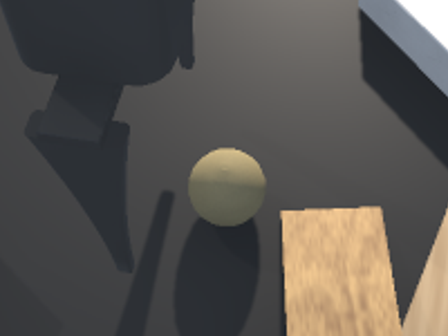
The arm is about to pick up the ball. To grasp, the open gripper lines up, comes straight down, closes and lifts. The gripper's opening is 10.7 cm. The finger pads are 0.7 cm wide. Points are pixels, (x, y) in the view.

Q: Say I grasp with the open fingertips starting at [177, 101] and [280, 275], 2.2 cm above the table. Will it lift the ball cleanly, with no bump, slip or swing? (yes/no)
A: yes
